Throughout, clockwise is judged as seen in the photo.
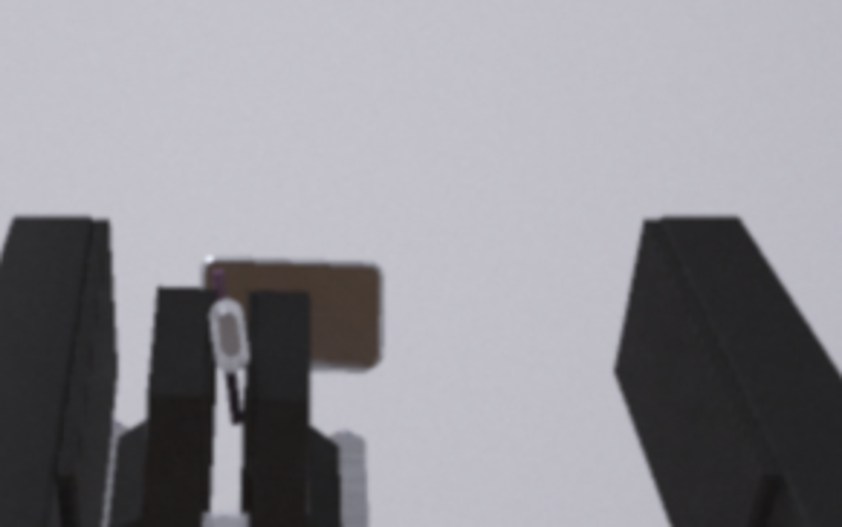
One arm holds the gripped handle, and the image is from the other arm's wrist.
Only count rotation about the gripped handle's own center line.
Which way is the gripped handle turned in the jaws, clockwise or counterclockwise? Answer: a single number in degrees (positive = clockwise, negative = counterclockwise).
-10
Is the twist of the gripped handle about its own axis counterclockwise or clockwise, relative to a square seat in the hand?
counterclockwise
